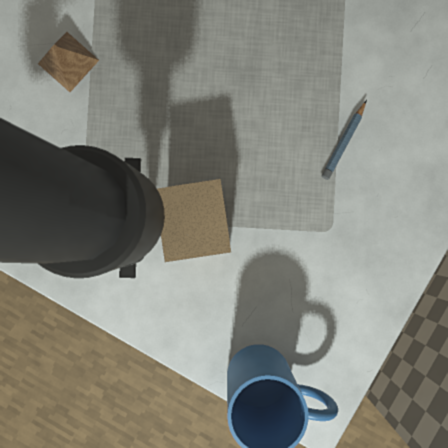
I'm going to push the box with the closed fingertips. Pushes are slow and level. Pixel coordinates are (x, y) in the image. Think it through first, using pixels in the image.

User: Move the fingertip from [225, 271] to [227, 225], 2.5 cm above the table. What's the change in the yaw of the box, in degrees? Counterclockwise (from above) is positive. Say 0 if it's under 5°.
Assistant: Center of mass: [195, 221]
Looking along the push, its line passes 3.1 cm right of the center of mass.
Pushing on the right turns it counterclockwise.
Answer: 43
